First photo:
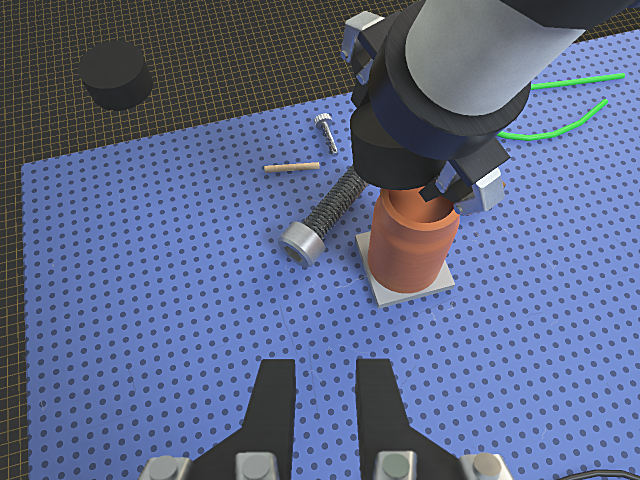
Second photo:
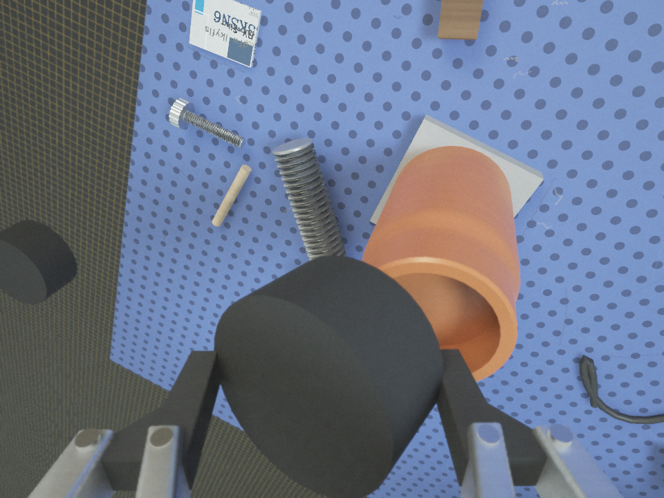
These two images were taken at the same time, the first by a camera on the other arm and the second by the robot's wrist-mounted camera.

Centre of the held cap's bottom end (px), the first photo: (400, 160)
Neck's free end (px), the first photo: (422, 192)
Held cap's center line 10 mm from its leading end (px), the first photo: (400, 145)
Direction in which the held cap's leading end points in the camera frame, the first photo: [0.09, 0.73, 0.68]
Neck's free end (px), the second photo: (427, 329)
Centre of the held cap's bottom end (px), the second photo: (353, 344)
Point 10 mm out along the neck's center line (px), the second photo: (423, 353)
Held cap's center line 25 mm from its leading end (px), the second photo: (296, 395)
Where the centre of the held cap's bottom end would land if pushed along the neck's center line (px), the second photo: (362, 320)
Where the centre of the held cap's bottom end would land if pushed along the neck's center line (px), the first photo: (398, 171)

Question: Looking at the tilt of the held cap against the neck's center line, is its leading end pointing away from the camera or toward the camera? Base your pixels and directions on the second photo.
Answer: Away

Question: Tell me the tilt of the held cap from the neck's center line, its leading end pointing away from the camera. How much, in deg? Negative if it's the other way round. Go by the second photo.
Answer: 5

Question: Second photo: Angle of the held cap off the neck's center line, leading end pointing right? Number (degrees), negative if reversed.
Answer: 19

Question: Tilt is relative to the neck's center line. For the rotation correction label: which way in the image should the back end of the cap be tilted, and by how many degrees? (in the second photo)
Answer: Right, 19°

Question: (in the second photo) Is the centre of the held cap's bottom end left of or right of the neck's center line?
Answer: Left

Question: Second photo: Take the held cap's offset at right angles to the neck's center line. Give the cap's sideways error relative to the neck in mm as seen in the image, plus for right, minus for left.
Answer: -19.2 mm

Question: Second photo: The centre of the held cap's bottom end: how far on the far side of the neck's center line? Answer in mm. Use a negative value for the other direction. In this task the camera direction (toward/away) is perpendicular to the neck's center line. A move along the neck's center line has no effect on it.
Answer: 3.7

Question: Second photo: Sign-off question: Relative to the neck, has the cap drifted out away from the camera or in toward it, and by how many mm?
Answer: Out away from the camera, 3.7 mm

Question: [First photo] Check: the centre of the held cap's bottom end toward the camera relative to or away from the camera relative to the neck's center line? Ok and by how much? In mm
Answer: Away, 10.8 mm

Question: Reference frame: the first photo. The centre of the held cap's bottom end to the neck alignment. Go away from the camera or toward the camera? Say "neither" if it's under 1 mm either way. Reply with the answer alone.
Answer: Toward
